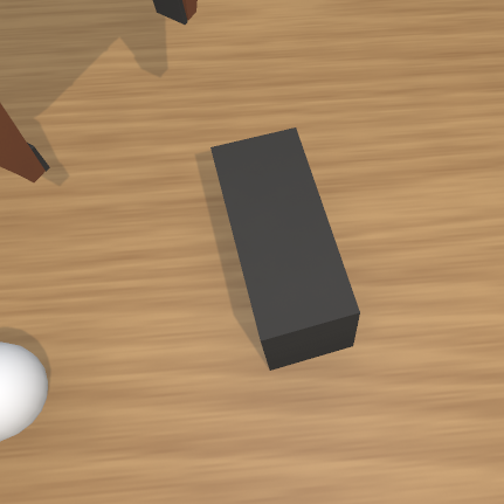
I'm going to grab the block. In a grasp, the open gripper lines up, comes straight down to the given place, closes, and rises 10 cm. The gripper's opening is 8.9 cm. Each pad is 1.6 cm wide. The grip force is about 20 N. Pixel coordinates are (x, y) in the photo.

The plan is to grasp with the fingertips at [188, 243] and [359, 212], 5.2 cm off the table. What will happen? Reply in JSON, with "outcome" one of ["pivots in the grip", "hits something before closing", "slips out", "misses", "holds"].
{"outcome": "holds"}
